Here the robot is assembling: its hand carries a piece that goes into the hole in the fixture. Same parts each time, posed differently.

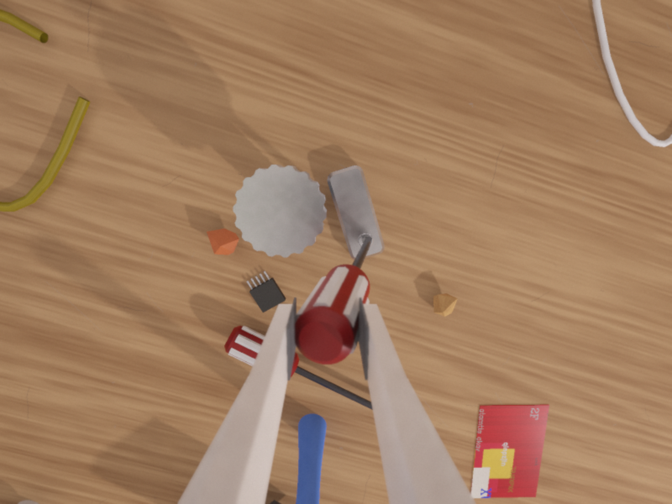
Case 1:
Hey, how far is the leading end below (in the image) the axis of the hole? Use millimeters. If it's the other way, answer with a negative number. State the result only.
-1.0
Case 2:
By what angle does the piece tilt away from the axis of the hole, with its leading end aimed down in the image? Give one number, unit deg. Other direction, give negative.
-4
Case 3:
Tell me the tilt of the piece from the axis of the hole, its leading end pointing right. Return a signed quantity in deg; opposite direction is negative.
13
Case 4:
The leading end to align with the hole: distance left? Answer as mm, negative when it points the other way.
1.8
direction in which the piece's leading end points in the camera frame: [0.20, -0.28, 0.94]

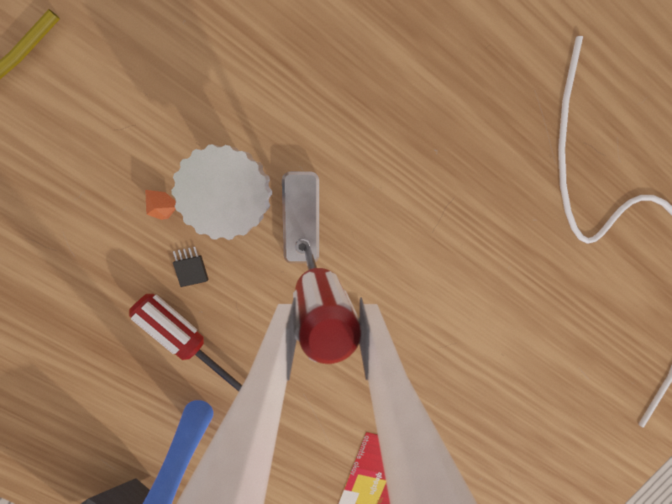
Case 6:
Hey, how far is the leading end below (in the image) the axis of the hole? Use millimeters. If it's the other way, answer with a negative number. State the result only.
1.3
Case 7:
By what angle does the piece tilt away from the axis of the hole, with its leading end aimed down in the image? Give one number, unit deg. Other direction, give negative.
0
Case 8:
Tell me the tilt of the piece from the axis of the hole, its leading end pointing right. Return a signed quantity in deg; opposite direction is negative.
-4
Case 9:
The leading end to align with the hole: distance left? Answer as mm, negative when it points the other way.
3.2
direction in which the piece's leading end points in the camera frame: [-0.13, -0.23, 0.96]

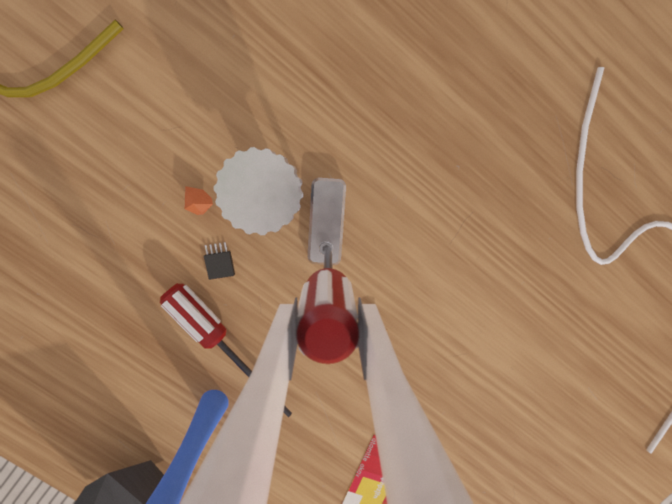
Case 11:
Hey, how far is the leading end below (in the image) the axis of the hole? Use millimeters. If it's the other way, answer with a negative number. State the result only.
-1.7
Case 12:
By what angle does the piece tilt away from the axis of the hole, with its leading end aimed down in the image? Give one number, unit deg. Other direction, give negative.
-2
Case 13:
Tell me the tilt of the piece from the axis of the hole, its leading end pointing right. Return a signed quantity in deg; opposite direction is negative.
0
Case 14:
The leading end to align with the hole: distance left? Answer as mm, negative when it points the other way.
1.3
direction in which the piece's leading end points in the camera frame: [-0.02, -0.22, 0.98]

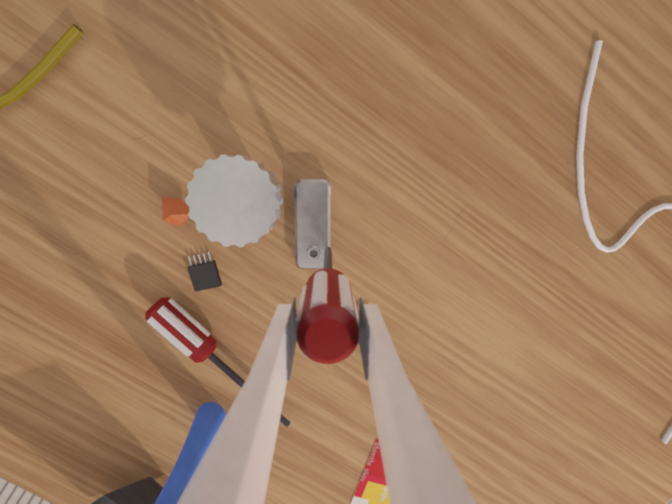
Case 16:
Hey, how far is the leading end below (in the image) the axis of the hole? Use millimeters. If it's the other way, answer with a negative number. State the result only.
-2.5
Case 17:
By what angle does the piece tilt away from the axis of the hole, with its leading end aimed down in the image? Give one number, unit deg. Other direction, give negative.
0
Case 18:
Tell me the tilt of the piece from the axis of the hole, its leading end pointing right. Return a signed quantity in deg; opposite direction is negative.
0
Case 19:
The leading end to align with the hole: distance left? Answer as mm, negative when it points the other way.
9.5
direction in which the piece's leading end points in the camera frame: [-0.02, -0.22, 0.98]

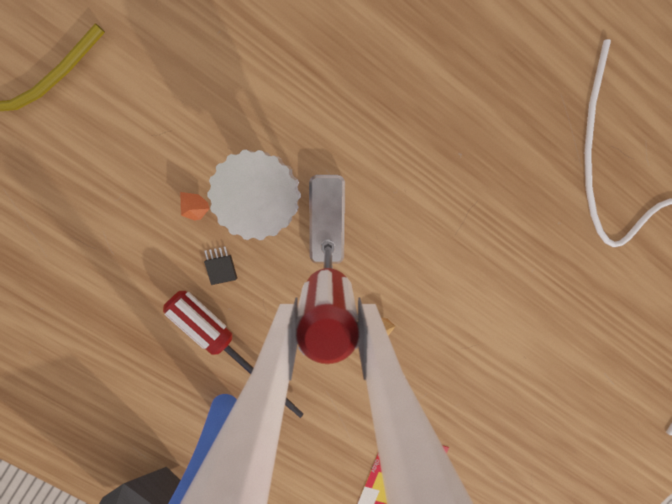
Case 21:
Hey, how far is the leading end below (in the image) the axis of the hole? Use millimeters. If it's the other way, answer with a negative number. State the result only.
0.0
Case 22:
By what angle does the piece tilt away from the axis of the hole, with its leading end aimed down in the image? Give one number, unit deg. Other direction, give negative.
0
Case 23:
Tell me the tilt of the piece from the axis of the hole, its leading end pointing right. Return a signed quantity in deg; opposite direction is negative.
0
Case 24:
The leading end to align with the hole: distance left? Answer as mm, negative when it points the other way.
0.0
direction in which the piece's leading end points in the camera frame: [-0.02, -0.22, 0.98]

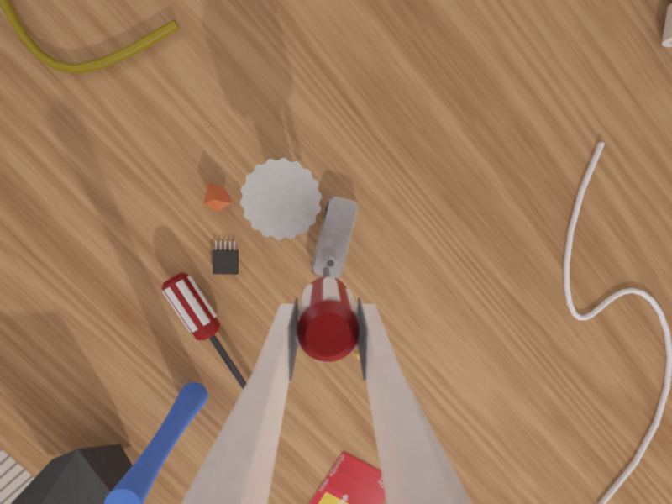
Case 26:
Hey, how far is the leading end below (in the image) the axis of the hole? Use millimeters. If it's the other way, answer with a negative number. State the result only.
0.3
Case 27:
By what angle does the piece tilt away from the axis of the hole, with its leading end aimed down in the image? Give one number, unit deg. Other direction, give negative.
2
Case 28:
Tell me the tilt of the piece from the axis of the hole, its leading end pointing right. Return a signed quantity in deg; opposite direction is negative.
0
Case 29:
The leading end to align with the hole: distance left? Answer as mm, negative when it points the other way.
-3.7
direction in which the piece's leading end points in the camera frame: [-0.03, -0.11, 0.99]

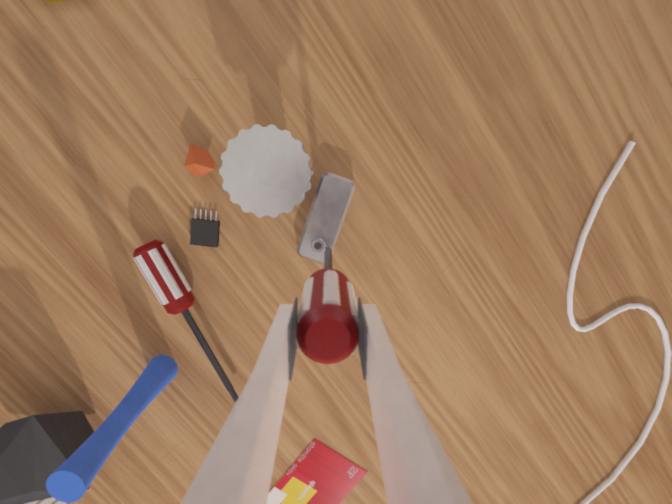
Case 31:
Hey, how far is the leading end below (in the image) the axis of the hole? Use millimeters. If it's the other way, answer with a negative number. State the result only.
1.8
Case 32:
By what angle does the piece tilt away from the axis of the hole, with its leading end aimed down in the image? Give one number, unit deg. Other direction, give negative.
0
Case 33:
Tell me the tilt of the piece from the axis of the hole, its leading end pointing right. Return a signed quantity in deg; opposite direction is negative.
0
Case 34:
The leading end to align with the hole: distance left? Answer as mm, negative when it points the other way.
6.8
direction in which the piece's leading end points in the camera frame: [-0.02, -0.22, 0.98]

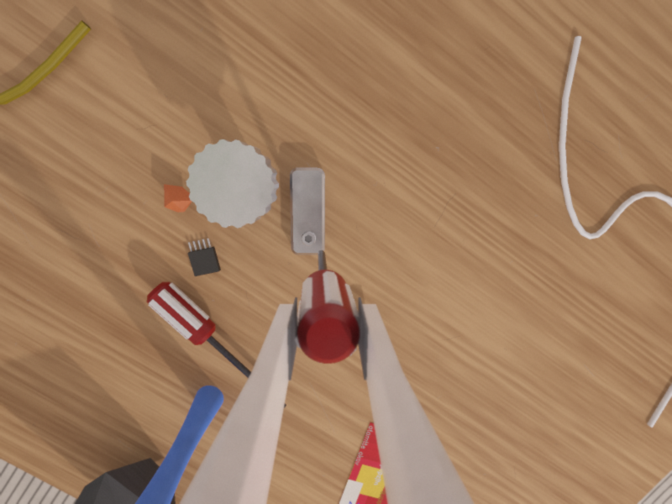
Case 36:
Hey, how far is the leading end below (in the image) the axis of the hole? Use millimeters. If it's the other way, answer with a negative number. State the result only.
7.4
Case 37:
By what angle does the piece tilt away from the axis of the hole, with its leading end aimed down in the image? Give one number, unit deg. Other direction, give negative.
0
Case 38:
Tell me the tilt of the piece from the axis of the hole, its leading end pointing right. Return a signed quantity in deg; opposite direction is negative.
-2
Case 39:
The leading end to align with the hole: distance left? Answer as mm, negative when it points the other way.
9.0
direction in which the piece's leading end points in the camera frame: [-0.06, -0.20, 0.98]
